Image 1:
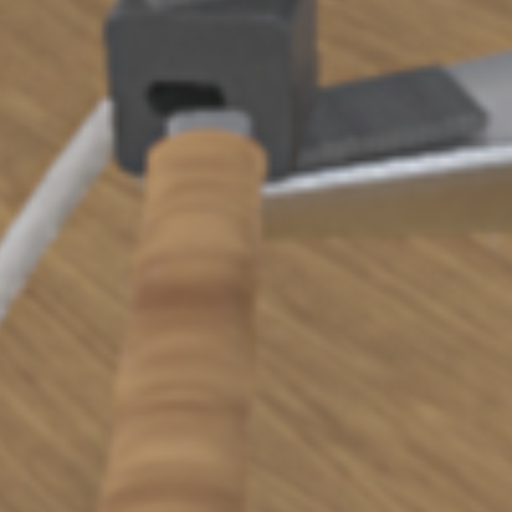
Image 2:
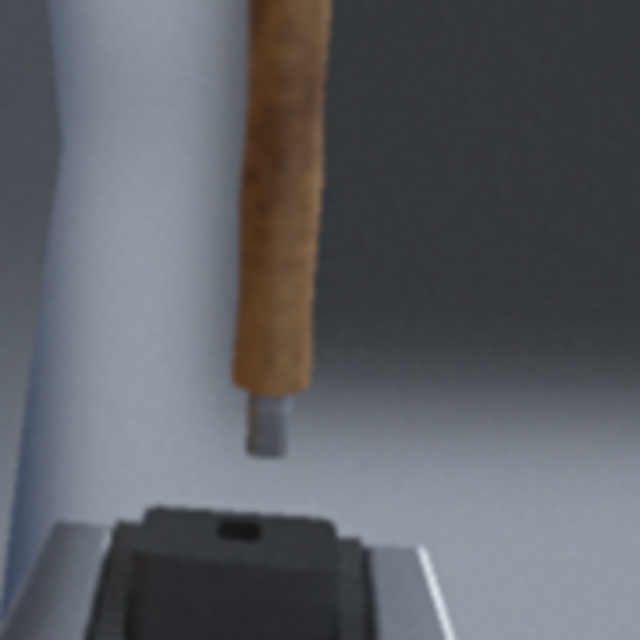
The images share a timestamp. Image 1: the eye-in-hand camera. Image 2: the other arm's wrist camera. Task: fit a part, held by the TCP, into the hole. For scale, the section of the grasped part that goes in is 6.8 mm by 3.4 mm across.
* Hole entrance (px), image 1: [185, 99]
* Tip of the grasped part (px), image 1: [210, 128]
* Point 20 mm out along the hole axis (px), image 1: [137, 212]
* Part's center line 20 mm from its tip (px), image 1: [198, 256]
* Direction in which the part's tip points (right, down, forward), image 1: [0.05, -0.54, 0.84]
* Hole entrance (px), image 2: [239, 530]
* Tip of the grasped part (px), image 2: [266, 445]
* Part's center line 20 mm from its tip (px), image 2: [279, 202]
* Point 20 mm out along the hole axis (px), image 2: [256, 297]
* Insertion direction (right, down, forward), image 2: [-0.07, 0.99, 0.10]
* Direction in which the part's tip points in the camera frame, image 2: [-0.05, 0.97, 0.23]
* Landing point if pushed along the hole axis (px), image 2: [259, 543]
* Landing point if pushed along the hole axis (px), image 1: [227, 84]

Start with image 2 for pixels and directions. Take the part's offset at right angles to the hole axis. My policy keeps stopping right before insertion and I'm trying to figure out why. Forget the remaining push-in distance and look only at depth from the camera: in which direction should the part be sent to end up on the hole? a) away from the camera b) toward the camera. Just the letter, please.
a

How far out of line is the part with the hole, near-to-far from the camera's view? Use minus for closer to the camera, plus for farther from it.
-3.9 mm

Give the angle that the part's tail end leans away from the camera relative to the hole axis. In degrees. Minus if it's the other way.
-8

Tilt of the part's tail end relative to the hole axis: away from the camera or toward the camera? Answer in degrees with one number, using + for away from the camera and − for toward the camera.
-8

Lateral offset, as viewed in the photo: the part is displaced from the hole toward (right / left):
Right

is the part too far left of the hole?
no

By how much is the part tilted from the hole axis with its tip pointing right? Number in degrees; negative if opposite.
+1
